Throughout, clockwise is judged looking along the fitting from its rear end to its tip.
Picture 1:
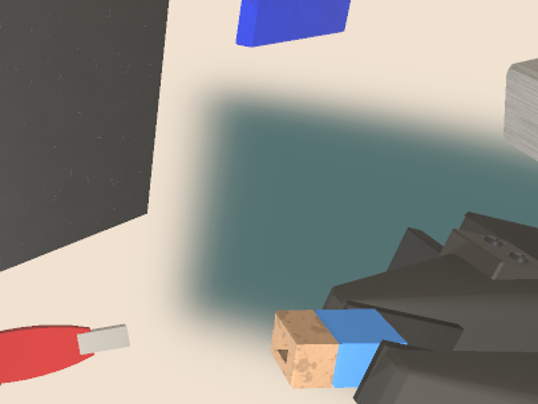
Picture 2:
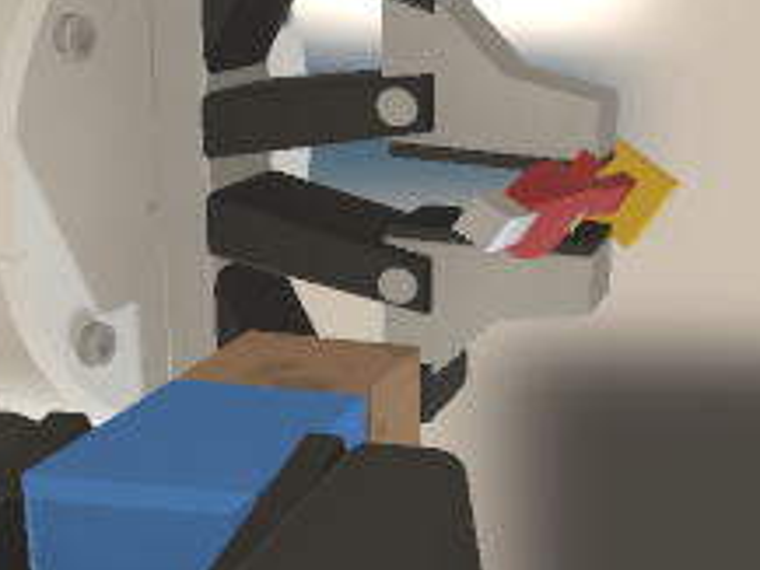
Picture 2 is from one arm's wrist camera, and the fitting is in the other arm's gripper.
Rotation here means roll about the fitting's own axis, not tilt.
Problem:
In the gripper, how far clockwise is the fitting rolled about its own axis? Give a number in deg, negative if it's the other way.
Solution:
-31
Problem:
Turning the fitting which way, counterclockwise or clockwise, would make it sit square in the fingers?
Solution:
Clockwise
